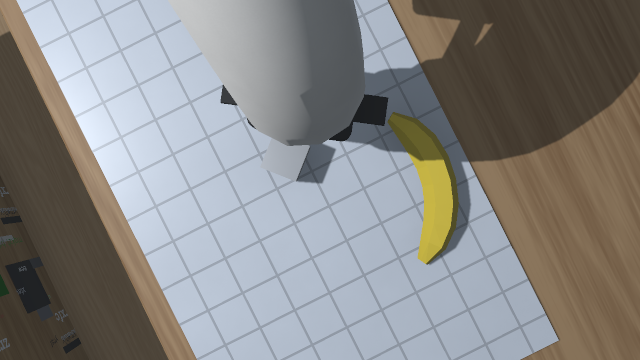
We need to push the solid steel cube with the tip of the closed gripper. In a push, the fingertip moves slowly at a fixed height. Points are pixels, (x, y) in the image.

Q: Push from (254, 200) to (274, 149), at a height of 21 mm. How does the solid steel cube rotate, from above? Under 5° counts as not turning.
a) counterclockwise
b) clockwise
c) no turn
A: b
